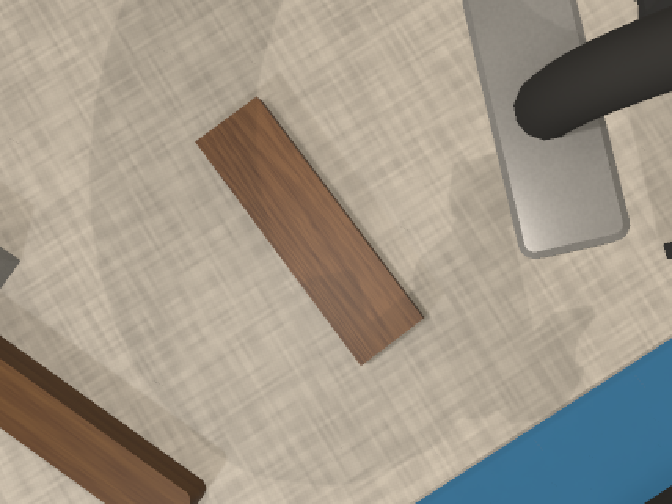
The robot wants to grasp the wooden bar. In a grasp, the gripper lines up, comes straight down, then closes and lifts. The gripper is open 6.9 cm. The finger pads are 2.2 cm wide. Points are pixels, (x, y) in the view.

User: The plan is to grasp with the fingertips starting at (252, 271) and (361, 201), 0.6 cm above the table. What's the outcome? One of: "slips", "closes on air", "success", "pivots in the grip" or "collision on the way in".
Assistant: success
